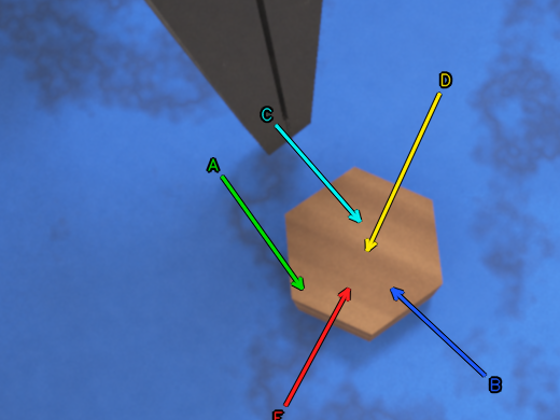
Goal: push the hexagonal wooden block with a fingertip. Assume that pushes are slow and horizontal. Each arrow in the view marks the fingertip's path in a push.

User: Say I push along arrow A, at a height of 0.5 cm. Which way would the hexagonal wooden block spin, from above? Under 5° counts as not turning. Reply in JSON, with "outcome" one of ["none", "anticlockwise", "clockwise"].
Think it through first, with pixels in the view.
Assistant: The push goes from (222, 177) to (301, 288).
In the view, it goes mostly down.
The center of mass is at (362, 257). Projected to the push's height, it's at (361, 262).
The push's line passes left of the center of mass.
Pushing down, left of the center of mass, turns it counterclockwise.
Answer: {"outcome": "anticlockwise"}
